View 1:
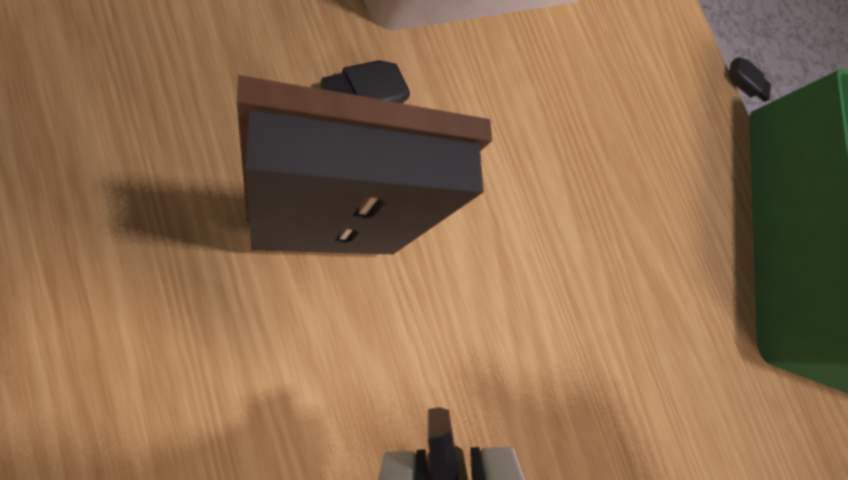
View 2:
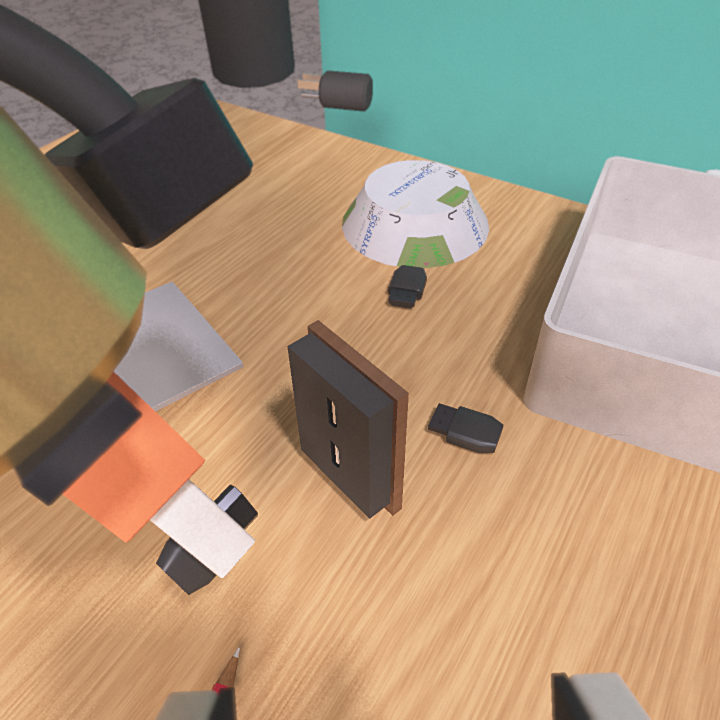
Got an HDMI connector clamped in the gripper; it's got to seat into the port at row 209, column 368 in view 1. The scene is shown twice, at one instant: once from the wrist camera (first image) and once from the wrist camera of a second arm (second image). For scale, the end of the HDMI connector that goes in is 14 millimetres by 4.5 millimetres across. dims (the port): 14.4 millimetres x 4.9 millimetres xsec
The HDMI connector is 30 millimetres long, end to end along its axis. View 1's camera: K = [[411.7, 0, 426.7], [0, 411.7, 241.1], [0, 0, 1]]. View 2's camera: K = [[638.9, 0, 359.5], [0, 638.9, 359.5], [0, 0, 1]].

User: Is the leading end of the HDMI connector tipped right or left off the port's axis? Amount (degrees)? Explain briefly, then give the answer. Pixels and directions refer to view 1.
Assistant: Leading end at [438, 420]
10 mm back along its center line: [446, 472]
If it were straight, that would be at [441, 477]
The difference has a component of 5.8 px right
At about 5.29 px/mm, that's 5.8 / 5.29 = 1.1 mm
Its tail end leans asin(1.1 / 10) = 6° that way, so its leading end points left
Answer: 6° left
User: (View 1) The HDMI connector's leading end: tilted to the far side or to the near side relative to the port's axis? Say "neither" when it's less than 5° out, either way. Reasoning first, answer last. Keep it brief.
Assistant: If it were straight, the HDMI connector would be seen about 100° from end-on
It's seen about 112° from end-on
Its tail end leans 112 - 100 = 12° to the far side, so its leading end points to the near side
Answer: near side
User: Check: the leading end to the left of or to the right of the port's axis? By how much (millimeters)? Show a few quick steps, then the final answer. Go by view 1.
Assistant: Leading end at [438, 420], port at [368, 209]
Gap along the axis ≈ 42.9 mm
Pushed straight in, it lands at [428, 207]
Its miss has a component of 59.8 px right
Scale that way ≈ 4.66 px/mm
Offset = 59.8 / 4.66 = 12.8 mm
Answer: 12.8 mm right
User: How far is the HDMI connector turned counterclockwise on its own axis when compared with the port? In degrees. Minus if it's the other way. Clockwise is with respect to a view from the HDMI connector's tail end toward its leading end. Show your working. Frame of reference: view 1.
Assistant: Across its leading end, its midline runs from [427, 422] to [450, 418]
Matched to the port, that would run from [428, 423] to [449, 416]
So it's rolled about 23° counterclockwise
Answer: 23
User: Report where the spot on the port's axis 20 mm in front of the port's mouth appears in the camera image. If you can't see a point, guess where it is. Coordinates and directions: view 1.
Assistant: [369, 303]
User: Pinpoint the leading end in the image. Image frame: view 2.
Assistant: [246, 500]
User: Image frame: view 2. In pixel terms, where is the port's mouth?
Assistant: [332, 414]
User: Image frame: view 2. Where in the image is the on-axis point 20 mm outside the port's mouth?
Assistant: [285, 445]
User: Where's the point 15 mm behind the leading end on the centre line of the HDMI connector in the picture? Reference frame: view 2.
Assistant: [210, 539]
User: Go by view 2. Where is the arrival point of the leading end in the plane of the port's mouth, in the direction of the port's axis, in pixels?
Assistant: [354, 426]
